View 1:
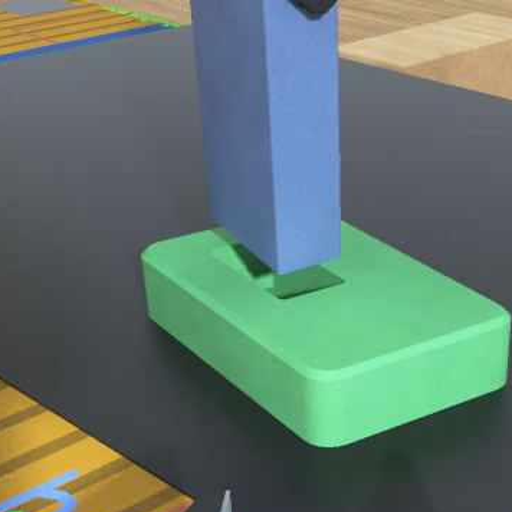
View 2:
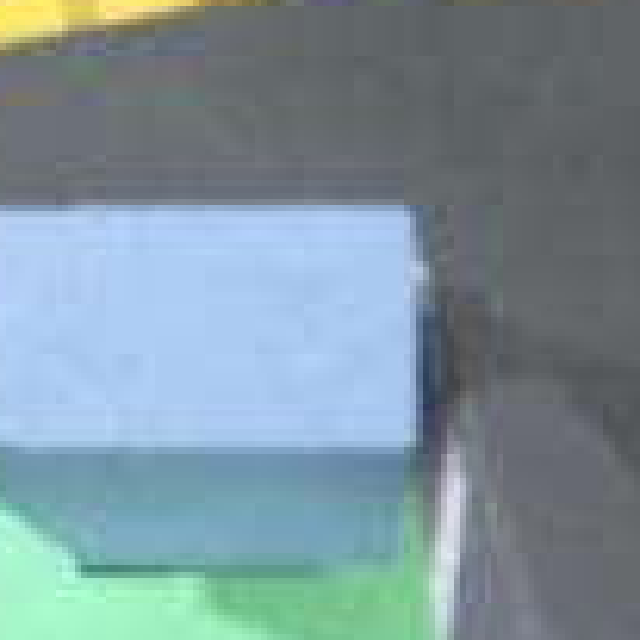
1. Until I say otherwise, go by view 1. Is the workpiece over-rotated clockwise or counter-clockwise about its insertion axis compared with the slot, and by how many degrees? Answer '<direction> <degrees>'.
clockwise 2

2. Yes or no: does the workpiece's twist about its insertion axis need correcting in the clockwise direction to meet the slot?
No

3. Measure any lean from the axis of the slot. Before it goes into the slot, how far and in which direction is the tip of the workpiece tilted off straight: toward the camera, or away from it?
6° away from the camera

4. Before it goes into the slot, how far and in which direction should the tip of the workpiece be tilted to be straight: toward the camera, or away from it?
6° toward the camera
